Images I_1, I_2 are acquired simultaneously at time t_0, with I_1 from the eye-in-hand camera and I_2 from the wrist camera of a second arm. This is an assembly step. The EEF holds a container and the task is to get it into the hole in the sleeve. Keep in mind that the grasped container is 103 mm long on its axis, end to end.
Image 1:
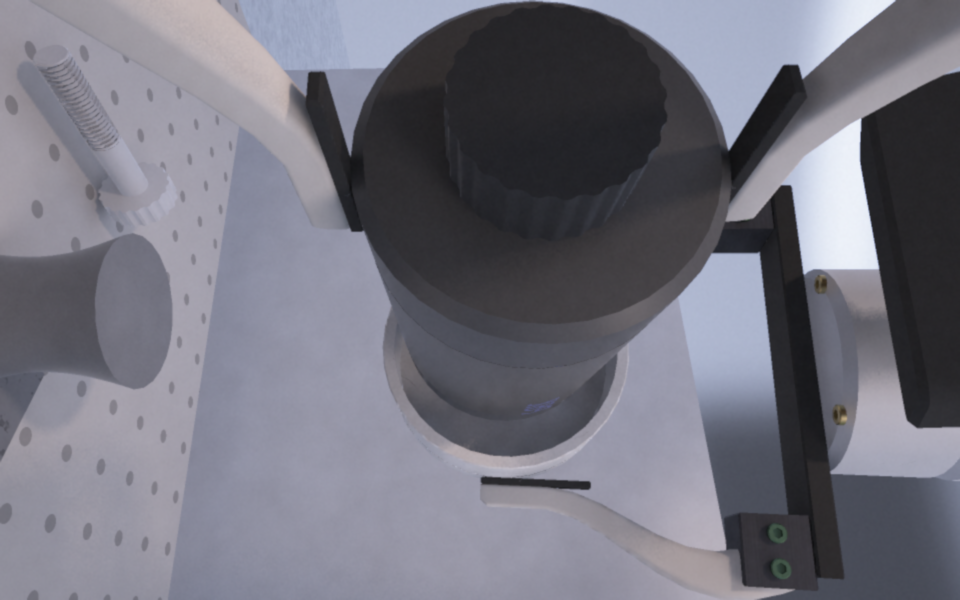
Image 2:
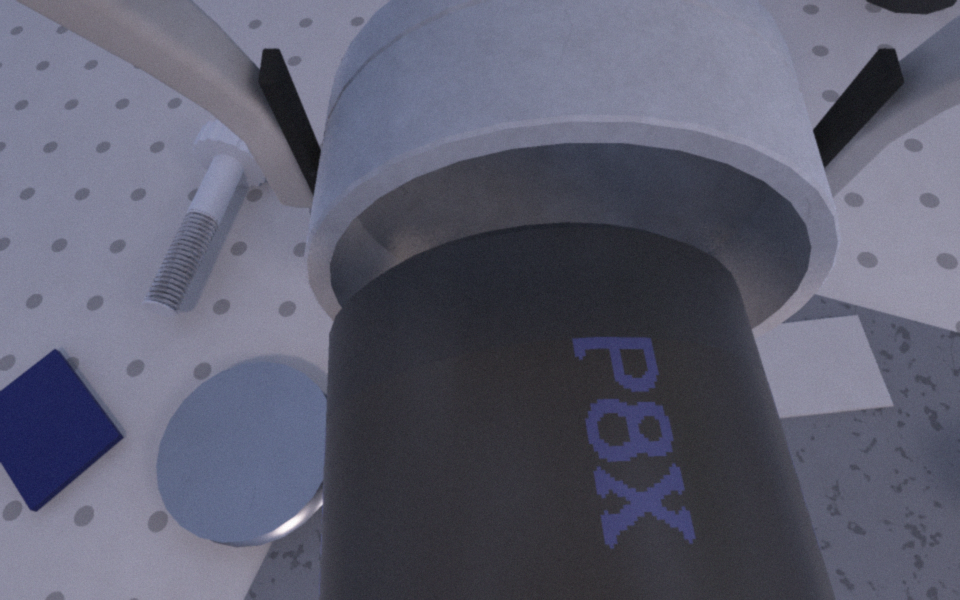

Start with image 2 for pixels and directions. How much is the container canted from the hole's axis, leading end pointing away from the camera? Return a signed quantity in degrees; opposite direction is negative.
0
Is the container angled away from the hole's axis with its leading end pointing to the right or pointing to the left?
Left
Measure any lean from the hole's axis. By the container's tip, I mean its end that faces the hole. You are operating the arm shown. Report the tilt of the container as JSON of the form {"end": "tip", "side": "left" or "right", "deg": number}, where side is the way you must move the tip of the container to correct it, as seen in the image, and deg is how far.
{"end": "tip", "side": "right", "deg": 5}
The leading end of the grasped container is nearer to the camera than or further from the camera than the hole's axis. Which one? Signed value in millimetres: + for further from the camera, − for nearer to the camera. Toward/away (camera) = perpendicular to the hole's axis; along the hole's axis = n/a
1
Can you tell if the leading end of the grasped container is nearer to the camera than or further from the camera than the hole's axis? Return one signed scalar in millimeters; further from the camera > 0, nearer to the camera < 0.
1
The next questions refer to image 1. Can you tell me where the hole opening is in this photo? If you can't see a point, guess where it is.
[506, 343]
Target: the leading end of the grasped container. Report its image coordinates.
[502, 323]
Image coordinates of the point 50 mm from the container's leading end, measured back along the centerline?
[518, 258]
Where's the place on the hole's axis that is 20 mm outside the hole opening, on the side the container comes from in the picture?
[510, 317]
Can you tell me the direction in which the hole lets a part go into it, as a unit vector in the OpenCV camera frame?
[-0.01, 0.37, 0.93]
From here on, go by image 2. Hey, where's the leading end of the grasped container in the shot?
[531, 328]
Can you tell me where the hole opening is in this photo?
[561, 297]
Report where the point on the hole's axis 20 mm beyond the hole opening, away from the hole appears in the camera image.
[569, 447]
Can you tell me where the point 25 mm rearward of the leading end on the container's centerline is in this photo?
[556, 528]
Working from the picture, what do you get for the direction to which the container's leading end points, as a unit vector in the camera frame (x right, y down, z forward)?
[-0.08, -0.87, 0.48]
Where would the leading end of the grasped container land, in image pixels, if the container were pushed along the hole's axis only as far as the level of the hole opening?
[530, 301]
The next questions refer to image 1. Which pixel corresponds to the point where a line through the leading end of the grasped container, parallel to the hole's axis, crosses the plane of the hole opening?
[502, 328]
